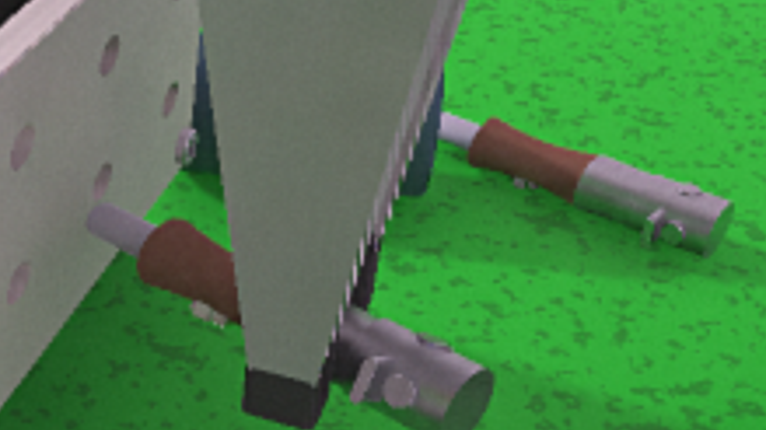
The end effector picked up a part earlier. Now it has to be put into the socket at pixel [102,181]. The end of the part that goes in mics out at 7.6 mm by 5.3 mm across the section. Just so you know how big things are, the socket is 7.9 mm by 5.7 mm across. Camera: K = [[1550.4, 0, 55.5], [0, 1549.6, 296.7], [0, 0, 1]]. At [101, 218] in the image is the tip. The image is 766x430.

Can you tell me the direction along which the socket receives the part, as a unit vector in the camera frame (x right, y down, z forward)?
[-0.92, -0.25, 0.31]

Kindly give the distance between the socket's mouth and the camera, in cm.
23.7 cm

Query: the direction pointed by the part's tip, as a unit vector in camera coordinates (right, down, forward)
[-0.72, -0.41, 0.56]

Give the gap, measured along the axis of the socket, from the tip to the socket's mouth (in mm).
3.0 mm

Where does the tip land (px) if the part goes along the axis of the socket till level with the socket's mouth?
[82, 214]

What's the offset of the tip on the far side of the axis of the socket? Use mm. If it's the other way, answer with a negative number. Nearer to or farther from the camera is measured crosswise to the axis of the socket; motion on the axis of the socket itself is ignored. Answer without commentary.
-5.6

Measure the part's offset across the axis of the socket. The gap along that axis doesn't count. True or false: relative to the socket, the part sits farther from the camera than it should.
False

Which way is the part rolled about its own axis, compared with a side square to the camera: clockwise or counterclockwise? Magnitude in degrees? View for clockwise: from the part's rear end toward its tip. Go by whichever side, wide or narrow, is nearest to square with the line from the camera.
Hard to tell from this view: somewhere between 13 degrees clockwise and 20 degrees counterclockwise. A closer look or another angle would help.

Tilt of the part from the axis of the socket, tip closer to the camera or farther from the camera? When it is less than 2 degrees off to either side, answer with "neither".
Farther

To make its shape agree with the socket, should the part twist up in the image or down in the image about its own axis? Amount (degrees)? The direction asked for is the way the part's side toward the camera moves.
Can't tell exactly from this view: probably between 13 degrees down and 45 degrees down. A closer look or another angle would help.

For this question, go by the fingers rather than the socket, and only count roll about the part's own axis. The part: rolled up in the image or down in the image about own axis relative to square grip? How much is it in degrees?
Can't tell exactly from this view: probably between 36 degrees up and 4 degrees up. I'd look again from closer, or from another side.
